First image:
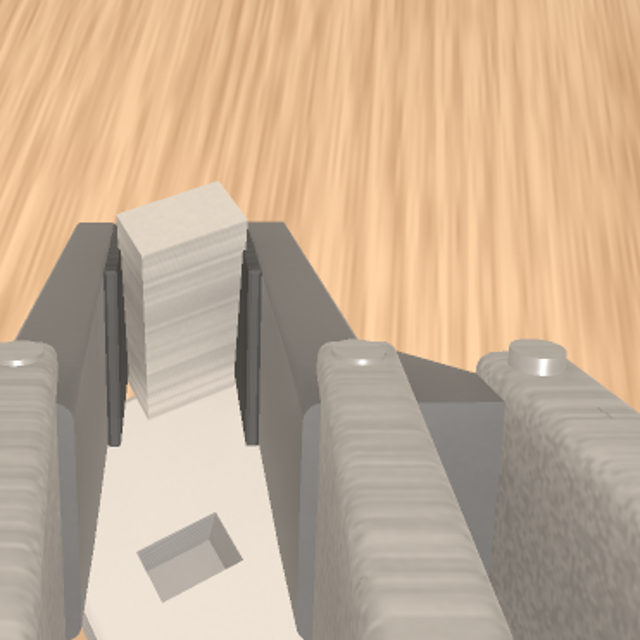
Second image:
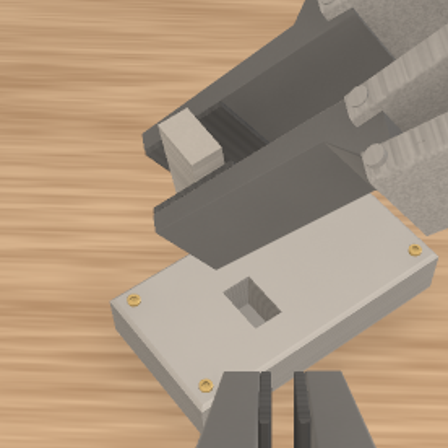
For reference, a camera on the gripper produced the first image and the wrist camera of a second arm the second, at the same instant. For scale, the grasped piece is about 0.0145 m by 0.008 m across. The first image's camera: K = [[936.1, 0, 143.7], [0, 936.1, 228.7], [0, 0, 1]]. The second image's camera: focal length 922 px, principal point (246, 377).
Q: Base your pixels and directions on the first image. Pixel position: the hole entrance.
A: (189, 556)

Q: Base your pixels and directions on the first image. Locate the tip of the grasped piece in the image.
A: (181, 383)

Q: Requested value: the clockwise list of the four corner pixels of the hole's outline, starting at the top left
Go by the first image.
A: (136, 551), (215, 511), (243, 560), (162, 603)

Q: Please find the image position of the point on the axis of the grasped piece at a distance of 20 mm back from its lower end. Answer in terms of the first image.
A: (181, 298)

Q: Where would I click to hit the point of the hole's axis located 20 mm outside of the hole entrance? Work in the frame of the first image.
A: (198, 513)

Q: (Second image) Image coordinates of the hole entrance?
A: (252, 302)

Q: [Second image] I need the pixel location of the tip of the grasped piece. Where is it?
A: (210, 228)

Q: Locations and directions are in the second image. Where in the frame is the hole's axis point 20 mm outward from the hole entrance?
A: (252, 261)

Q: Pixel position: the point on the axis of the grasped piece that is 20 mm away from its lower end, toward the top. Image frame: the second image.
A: (199, 179)

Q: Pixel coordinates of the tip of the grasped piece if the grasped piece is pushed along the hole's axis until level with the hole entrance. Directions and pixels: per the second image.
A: (215, 318)

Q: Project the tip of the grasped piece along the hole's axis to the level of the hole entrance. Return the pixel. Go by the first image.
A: (167, 492)

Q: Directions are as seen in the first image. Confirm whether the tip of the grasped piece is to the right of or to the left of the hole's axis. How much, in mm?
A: left, 6 mm

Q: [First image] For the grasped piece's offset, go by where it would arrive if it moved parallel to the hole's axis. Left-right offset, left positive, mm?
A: 6 mm

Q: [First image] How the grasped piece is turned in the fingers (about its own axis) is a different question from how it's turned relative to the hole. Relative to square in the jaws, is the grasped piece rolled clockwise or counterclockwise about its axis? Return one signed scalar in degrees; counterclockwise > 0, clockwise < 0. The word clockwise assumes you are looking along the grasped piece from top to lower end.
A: 25

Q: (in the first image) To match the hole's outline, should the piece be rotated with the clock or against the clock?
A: against

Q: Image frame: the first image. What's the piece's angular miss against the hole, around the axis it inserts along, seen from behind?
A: 3 degrees clockwise

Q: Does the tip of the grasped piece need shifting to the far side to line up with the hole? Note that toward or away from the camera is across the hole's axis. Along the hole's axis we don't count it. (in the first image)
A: no

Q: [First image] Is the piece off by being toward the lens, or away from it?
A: Away from the lens, 11 mm.

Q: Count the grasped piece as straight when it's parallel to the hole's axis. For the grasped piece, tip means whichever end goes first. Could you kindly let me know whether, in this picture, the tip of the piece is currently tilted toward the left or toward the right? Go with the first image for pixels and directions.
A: The tip is tilted toward the right.

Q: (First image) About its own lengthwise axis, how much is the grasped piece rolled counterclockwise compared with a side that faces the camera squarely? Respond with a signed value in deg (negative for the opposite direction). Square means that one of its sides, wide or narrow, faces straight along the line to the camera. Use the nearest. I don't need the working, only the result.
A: 26

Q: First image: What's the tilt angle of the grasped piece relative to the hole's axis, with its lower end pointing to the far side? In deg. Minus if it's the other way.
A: -6

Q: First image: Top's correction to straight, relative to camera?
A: 6° toward the camera.
